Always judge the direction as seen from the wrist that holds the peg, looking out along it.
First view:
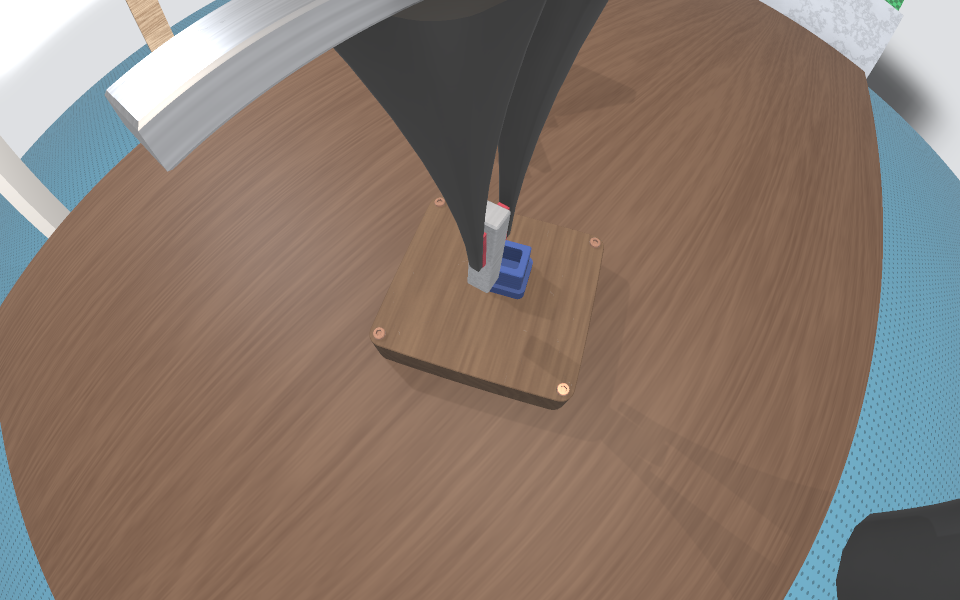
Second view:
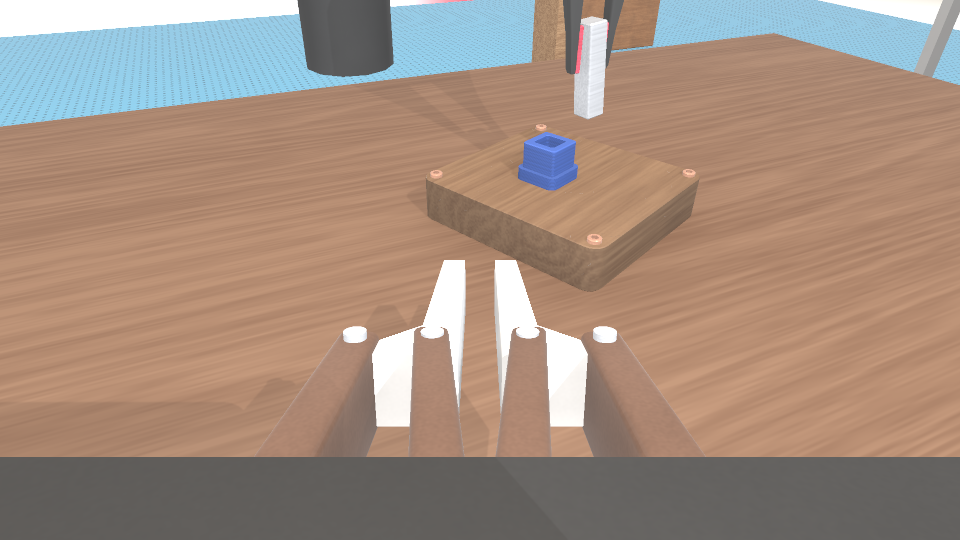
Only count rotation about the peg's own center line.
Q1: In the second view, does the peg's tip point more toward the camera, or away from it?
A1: away
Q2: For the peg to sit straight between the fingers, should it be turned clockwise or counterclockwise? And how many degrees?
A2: 5 degrees clockwise
